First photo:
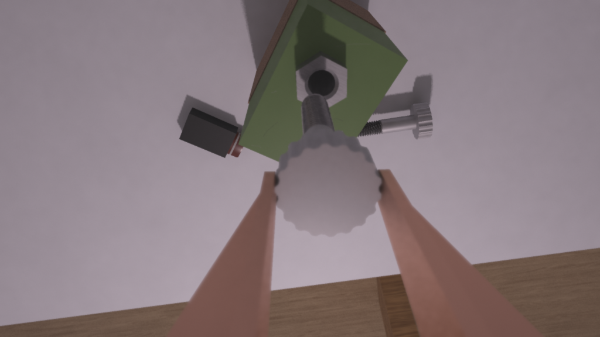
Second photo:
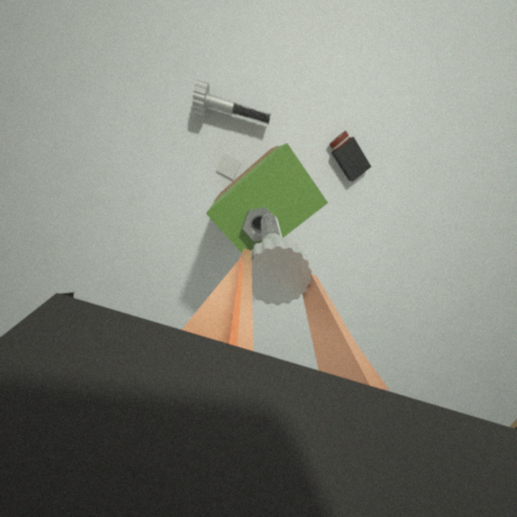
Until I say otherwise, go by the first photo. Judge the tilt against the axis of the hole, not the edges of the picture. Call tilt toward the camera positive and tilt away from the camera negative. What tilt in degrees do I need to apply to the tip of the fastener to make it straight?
+5°
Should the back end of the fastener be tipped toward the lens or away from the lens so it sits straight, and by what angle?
Away from the lens, 5°
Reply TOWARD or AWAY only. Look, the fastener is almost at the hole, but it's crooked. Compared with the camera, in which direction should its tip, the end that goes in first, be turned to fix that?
TOWARD
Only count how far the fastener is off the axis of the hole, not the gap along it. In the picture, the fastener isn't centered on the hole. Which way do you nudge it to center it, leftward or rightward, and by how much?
Rightward, 5.9 mm
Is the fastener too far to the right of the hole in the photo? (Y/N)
N
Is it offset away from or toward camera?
Away
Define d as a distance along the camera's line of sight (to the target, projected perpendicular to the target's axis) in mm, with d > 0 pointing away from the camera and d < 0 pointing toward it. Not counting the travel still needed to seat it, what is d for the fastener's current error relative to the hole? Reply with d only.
8.2
